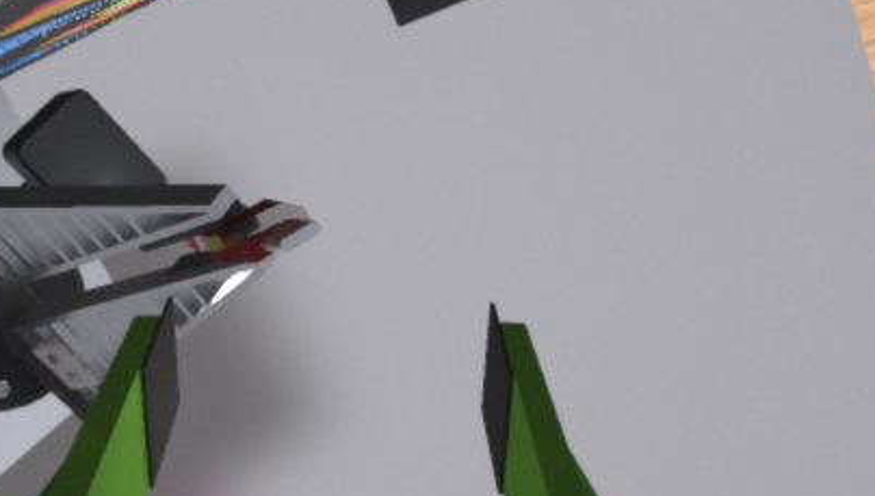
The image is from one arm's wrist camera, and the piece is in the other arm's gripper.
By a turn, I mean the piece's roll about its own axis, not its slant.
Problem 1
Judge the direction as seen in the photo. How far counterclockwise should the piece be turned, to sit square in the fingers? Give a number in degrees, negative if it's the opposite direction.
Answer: 14
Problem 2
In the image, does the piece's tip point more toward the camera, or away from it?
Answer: toward
